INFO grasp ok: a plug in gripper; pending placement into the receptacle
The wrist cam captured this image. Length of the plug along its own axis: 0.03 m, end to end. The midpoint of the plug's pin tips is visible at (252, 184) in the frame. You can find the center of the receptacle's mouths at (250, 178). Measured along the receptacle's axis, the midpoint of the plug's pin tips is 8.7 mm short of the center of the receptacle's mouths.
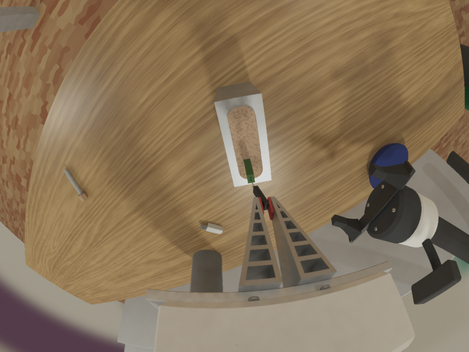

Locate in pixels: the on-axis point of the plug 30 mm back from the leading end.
(266, 206)

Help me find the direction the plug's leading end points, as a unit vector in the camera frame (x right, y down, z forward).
[-0.25, -0.48, 0.84]

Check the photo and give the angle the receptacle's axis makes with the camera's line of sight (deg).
38°

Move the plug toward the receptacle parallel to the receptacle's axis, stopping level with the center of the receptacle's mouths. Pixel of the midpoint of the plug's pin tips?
(250, 178)

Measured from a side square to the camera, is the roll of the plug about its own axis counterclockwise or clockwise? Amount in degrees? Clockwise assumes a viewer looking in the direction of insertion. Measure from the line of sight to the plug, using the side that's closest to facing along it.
Can't tell exactly from this view: somewhere between 96° clockwise and 21° clockwise. I'd look again from closer, or from another side.

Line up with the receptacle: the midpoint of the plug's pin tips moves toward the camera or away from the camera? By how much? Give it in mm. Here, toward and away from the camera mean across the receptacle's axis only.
away, 0.9 mm

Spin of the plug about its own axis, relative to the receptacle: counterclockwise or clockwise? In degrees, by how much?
Hard to tell from this view: probably between 28° clockwise and 47° counterclockwise. A closer look or another angle would help.

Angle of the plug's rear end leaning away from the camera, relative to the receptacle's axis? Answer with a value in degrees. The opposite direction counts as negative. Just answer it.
-3

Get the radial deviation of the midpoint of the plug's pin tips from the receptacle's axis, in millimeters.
1.0 mm
